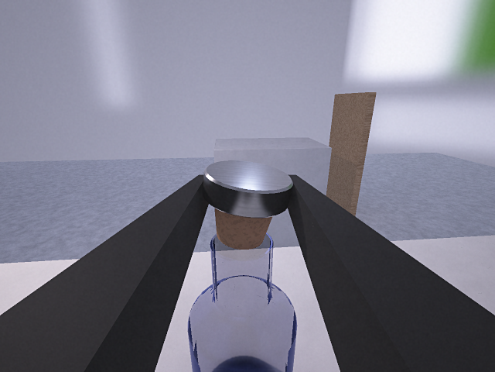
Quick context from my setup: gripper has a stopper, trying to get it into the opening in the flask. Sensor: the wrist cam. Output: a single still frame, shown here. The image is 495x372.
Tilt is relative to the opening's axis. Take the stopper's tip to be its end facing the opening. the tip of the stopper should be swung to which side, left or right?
right

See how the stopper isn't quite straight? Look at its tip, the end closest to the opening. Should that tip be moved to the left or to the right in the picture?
Right

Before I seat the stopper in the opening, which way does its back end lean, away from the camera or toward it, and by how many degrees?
Toward the camera, by 2 degrees.

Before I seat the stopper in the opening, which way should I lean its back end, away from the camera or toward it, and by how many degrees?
Away from the camera, by 2 degrees.

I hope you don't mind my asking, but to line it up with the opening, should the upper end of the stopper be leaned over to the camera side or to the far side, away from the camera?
Far side

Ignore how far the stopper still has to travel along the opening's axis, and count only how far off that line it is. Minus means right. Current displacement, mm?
1 mm
